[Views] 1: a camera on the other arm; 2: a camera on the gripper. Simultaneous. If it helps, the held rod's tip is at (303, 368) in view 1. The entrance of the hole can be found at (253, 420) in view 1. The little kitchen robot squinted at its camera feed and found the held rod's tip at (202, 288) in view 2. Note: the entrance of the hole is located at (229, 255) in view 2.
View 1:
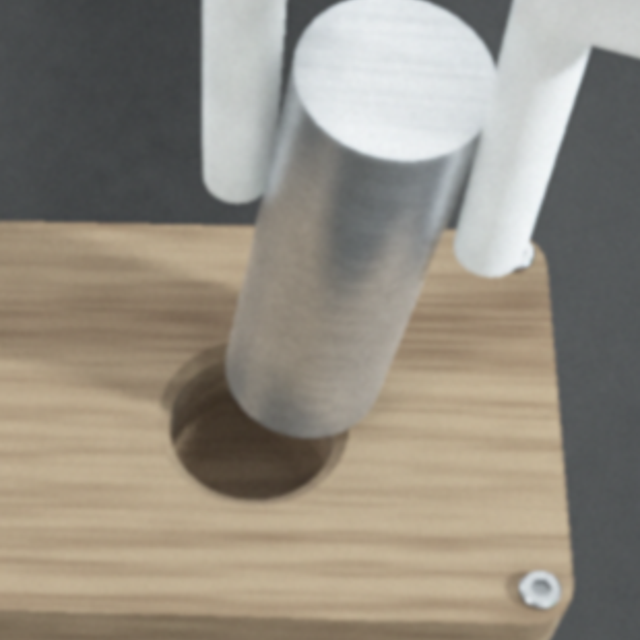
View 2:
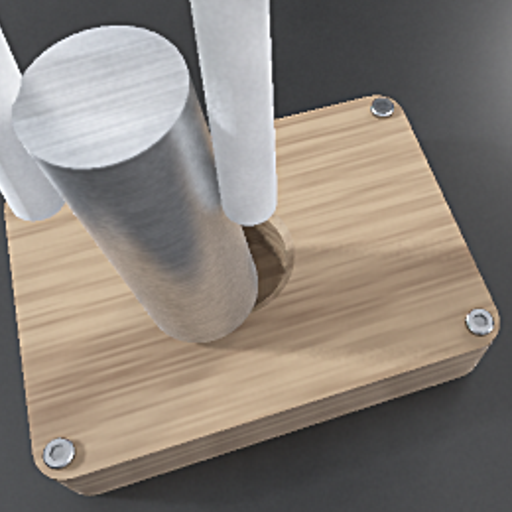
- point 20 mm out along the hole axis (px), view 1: (259, 355)
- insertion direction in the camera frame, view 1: [0.02, 0.43, 0.90]
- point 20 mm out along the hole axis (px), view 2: (221, 216)
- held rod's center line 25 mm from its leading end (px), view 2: (177, 240)
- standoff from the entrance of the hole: 0.37 cm
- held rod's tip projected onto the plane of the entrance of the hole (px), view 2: (204, 294)
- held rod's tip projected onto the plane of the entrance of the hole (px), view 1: (301, 380)

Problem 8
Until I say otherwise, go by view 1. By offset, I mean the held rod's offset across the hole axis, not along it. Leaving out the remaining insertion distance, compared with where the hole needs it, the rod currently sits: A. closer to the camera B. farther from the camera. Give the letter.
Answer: B

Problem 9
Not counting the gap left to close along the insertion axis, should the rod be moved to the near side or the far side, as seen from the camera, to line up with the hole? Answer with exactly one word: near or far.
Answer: near

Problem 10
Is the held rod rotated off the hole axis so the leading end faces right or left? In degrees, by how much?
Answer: left, 4.9°

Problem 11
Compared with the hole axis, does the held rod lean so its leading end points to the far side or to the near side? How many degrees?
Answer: far side, 1.1°

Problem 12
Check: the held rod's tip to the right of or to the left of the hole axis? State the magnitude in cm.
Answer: right, 0.73 cm

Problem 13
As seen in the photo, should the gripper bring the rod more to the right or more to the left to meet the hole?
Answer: It should bring it more to the left.
